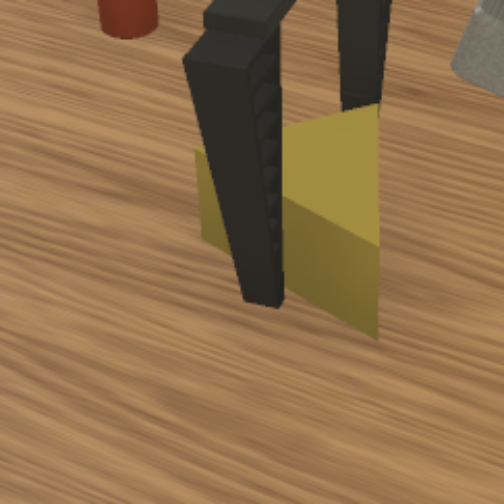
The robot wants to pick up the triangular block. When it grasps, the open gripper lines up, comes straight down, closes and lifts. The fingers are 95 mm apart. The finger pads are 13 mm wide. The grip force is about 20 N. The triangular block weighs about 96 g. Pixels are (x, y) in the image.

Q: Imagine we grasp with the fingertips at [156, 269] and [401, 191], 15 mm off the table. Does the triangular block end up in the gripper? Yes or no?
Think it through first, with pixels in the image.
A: Way in: clear.
The fingers overlap it by 25 mm from their tips.
Width at the pads: 53 mm
Once gripped, the pads press on it about 25° from head-on.
Weight: about 96 g
Center of mass: [317, 210], 2 mm horizontally from the middle of where it's gripped
The pads can hold that.
Answer: Yes
